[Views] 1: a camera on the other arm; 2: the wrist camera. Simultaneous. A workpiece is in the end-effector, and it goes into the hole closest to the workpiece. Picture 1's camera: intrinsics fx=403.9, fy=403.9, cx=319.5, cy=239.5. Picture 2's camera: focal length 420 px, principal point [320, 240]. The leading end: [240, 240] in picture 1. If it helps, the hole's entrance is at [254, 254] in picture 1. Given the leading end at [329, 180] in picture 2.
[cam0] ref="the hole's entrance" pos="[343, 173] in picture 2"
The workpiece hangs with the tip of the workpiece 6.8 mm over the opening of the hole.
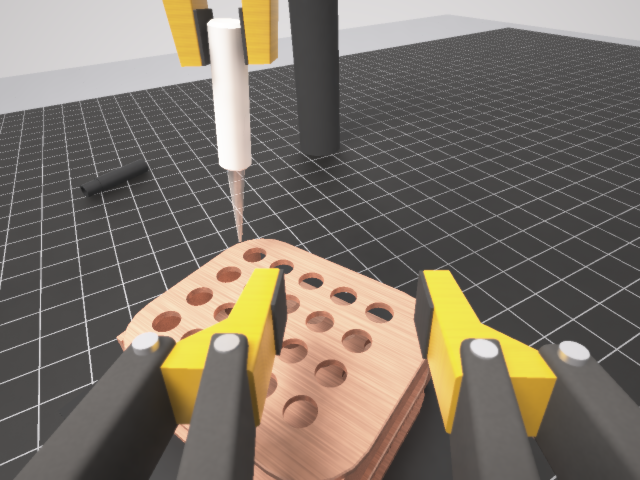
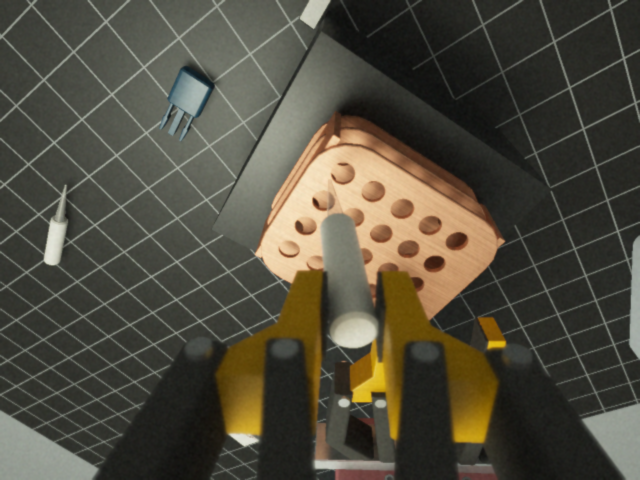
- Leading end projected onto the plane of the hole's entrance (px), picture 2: [330, 172]
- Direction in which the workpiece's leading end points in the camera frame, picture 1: [-0.07, 0.81, 0.59]
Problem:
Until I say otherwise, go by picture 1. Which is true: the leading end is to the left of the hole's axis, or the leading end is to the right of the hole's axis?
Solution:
Left
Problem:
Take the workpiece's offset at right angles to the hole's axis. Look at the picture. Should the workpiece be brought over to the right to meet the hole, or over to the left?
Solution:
right
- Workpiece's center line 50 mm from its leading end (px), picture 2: [342, 258]
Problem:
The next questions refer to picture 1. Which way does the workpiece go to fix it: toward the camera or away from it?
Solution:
Toward the camera, 2 mm.
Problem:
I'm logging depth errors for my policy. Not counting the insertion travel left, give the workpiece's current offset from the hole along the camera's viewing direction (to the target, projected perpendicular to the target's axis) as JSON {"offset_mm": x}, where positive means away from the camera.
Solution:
{"offset_mm": 2}
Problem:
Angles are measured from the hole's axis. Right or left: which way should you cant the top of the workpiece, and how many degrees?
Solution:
Left, 6 degrees
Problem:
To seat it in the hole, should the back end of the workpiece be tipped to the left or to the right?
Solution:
left
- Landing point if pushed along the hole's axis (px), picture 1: [242, 254]
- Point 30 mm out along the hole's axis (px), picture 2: [342, 212]
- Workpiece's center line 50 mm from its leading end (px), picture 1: [232, 118]
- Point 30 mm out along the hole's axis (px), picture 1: [243, 190]
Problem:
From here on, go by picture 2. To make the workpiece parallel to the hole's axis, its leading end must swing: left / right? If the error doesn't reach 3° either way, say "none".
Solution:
Right
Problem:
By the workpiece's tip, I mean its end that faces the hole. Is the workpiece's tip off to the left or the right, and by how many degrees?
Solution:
The left, 6°
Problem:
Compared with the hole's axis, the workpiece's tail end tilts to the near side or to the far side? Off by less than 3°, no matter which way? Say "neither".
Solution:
neither
